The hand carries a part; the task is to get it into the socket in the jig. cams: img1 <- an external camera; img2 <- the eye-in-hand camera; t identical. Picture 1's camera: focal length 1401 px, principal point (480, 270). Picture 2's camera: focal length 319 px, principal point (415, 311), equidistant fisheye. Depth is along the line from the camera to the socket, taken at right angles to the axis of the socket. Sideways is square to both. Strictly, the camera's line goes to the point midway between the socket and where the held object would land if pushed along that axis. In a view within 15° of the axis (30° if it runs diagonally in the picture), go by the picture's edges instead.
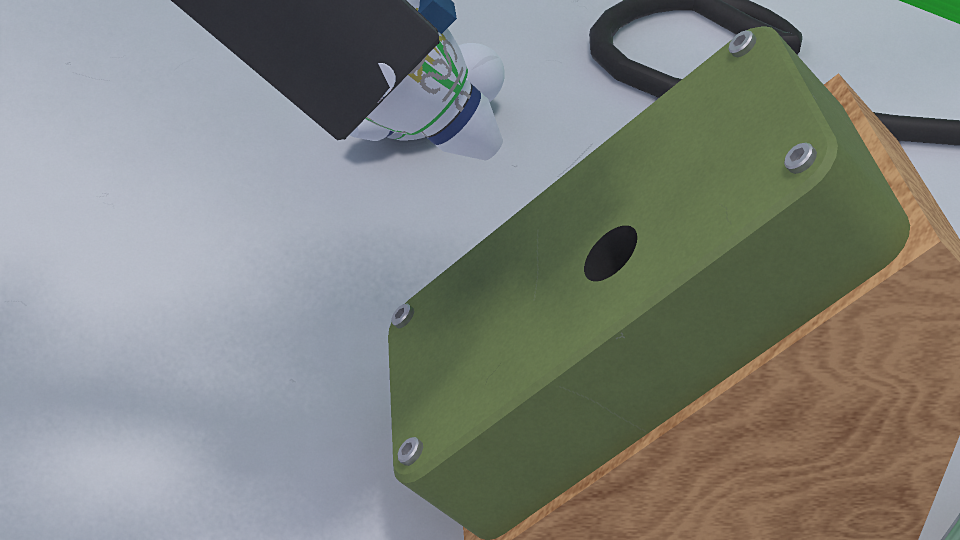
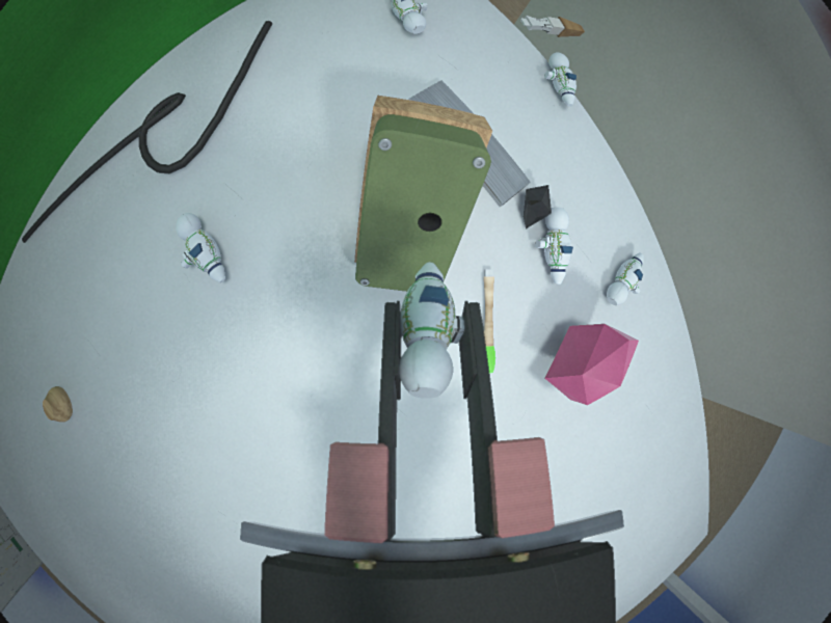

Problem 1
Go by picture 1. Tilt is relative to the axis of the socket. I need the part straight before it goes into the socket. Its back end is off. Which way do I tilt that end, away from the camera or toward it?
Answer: Toward the camera.
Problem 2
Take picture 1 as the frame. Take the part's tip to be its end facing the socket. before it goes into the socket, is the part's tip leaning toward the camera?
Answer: yes
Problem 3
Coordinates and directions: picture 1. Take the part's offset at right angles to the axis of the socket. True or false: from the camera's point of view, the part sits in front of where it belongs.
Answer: False
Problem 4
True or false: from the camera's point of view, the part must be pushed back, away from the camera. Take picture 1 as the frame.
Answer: False
